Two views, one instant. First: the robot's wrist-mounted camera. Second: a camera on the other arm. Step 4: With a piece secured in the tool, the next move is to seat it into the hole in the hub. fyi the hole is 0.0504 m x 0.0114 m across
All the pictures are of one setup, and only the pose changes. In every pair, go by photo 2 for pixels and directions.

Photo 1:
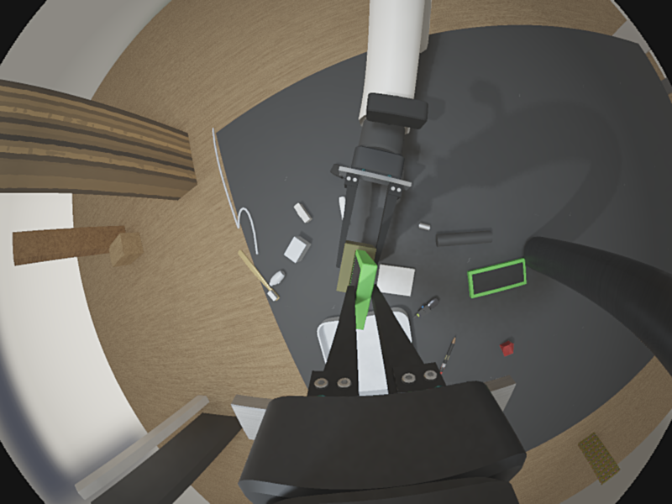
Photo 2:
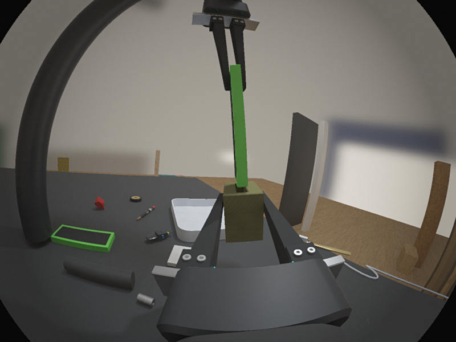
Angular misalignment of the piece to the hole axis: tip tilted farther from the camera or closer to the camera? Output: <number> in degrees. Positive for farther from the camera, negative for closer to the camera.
2.1
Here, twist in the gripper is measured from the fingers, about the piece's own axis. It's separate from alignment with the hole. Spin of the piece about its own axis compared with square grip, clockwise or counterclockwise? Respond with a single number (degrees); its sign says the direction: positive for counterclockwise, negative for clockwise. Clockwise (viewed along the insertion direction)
-13.5
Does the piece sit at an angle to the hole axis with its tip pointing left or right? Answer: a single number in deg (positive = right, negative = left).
-0.1
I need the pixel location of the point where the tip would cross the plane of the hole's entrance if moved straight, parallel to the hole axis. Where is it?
(240, 187)

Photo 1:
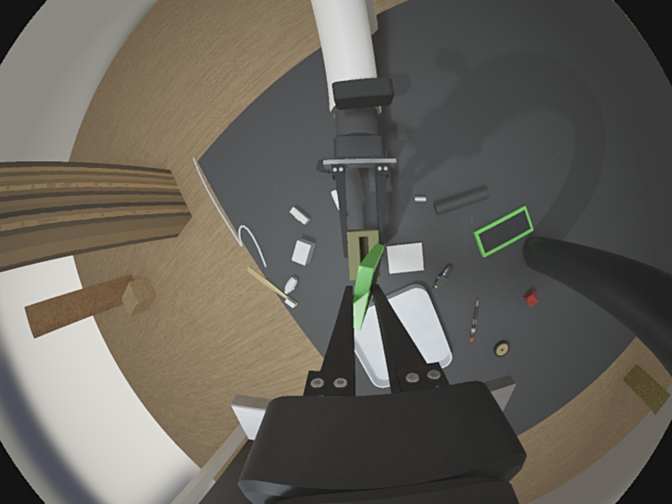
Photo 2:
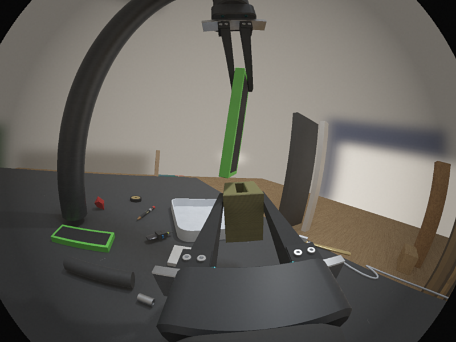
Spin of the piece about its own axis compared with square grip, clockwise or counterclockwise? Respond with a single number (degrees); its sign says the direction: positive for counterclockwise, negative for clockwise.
-13.1
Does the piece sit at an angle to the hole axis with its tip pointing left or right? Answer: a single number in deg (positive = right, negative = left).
-11.7
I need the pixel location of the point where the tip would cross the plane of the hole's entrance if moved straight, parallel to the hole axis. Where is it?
(229, 185)

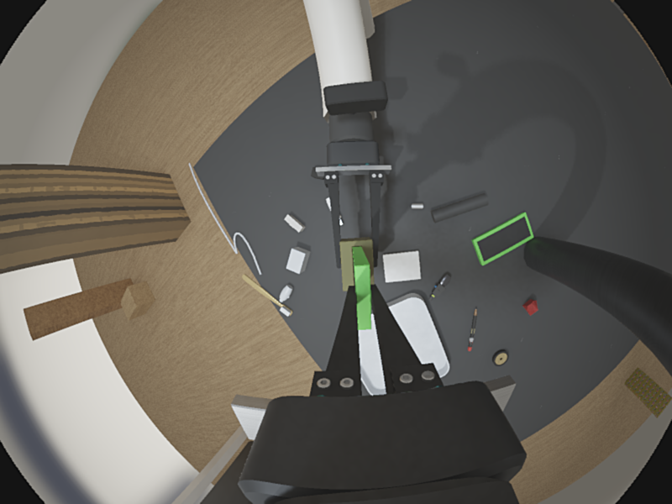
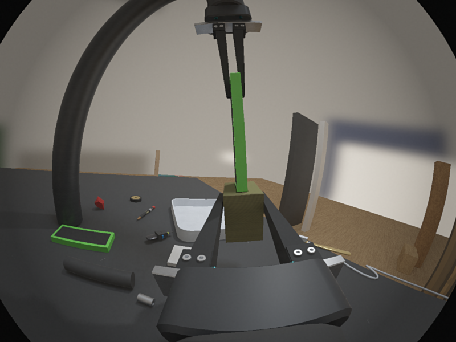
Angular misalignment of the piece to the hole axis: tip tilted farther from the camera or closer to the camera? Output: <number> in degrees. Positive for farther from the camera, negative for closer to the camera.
0.0
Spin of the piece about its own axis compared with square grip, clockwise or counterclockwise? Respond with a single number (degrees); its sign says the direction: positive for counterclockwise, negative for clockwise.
0.0
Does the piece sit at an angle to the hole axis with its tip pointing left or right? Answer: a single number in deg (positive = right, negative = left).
0.0
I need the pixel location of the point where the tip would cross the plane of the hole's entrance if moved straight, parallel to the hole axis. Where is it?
(240, 186)

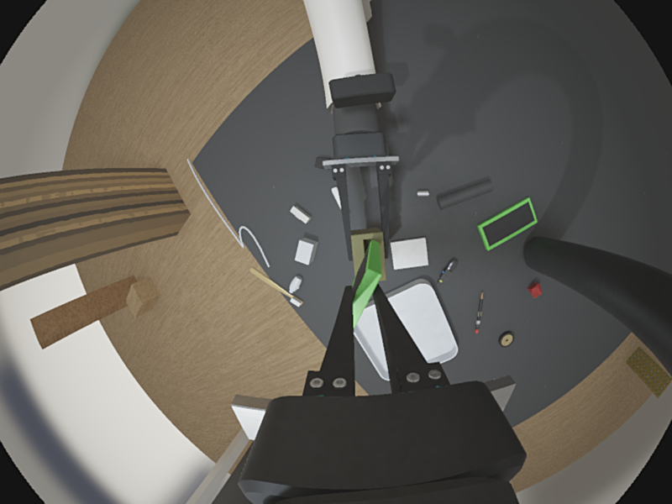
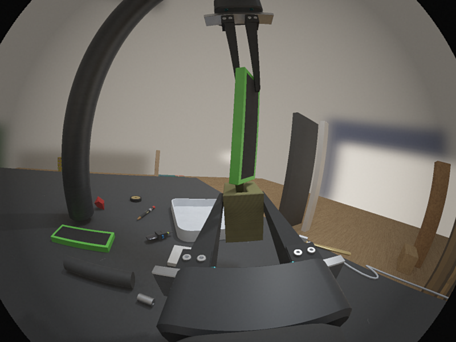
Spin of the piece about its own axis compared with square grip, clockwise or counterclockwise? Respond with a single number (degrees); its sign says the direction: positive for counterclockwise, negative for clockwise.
-26.3
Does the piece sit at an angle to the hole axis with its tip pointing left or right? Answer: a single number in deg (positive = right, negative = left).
-6.7
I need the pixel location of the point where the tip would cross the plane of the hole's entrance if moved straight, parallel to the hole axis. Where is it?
(243, 186)
